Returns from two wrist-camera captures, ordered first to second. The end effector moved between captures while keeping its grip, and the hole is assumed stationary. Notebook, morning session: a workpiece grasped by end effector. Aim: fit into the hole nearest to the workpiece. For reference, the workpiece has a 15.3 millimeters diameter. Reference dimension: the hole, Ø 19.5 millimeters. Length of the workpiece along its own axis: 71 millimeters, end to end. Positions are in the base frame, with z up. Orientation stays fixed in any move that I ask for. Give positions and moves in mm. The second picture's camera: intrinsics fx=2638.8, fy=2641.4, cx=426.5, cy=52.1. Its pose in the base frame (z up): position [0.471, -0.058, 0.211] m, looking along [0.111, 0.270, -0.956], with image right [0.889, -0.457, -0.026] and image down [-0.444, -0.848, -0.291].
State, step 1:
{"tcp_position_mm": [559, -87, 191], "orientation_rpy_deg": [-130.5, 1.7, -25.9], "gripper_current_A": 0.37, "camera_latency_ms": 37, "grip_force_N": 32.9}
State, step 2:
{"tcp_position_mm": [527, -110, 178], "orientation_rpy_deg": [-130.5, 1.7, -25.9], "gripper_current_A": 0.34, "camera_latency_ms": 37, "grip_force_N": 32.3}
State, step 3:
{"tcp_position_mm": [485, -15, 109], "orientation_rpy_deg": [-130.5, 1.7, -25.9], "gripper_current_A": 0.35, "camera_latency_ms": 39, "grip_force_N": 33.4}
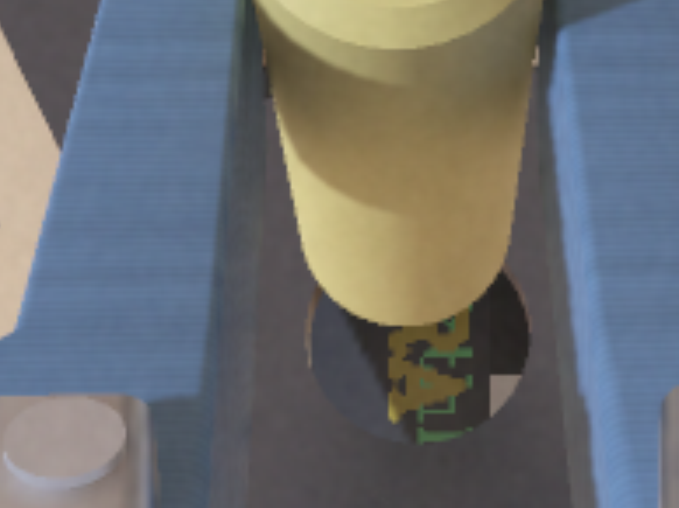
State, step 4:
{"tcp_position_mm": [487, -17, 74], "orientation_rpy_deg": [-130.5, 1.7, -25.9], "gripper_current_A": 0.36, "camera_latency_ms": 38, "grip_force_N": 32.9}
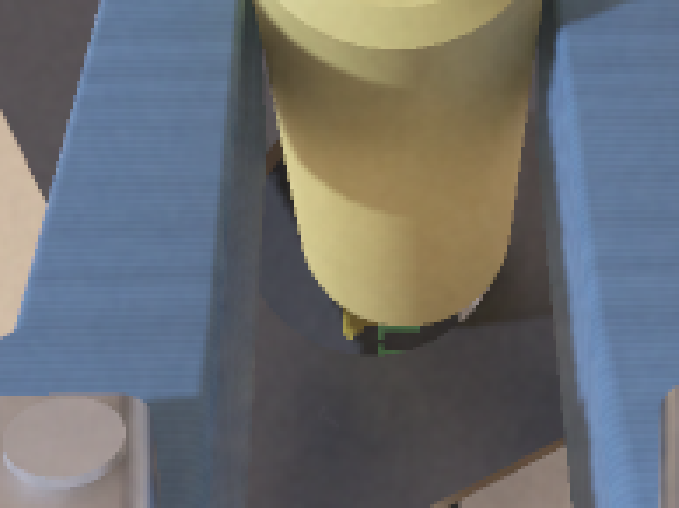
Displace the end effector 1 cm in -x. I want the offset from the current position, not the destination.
[-10, 0, 0]

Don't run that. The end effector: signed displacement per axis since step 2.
[-40, 93, -104]
